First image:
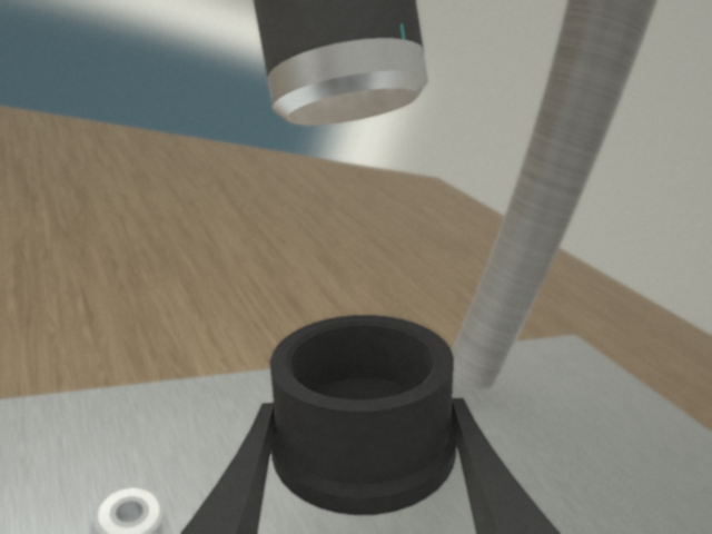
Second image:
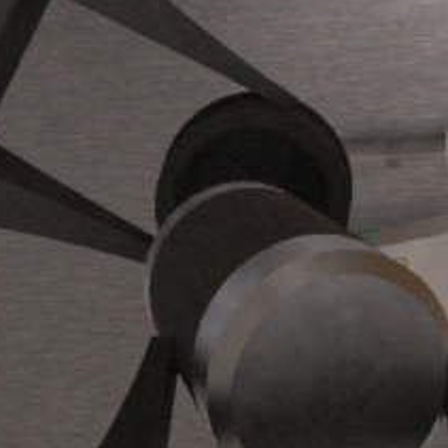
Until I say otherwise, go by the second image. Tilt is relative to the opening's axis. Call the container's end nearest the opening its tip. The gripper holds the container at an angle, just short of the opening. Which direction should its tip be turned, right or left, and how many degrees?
Right, 18 degrees
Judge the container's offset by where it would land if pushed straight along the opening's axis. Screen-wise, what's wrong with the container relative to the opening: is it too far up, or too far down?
It's too far up on the screen.
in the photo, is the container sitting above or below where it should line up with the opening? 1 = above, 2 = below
1
